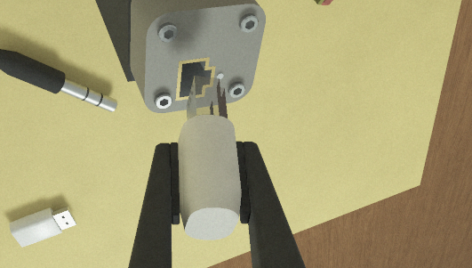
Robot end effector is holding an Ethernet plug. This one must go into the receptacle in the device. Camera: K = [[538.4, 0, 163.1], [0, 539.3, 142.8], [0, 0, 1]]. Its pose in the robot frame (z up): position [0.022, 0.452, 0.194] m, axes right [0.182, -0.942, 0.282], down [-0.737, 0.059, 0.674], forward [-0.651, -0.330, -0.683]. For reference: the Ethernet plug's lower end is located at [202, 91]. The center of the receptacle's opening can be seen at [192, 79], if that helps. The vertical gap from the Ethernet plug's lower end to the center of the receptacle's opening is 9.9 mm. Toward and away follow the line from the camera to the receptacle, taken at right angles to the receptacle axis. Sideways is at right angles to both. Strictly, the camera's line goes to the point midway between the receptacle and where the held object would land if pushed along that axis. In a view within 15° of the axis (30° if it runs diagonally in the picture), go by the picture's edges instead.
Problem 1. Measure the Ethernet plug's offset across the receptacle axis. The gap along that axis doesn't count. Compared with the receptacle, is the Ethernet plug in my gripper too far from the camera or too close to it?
It's too close to the camera.
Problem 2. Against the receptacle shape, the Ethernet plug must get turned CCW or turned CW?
CCW
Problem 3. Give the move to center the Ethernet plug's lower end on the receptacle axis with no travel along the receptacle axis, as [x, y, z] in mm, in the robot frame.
[-3.3, -1.2, 0.0]
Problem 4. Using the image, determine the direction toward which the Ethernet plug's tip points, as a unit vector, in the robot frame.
[0.18, -0.25, -0.95]
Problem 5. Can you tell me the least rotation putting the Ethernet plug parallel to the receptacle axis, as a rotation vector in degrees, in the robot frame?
[14, 11, 0]
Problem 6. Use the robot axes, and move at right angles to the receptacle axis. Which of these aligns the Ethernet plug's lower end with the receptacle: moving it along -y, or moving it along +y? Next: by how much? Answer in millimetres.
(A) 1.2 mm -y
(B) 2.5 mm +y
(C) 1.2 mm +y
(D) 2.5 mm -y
A
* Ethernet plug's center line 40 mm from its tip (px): [211, 223]
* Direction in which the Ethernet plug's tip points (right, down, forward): [0.00, -0.79, 0.61]
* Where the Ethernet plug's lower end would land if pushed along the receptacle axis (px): [190, 70]
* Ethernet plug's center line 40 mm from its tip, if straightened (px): [263, 203]
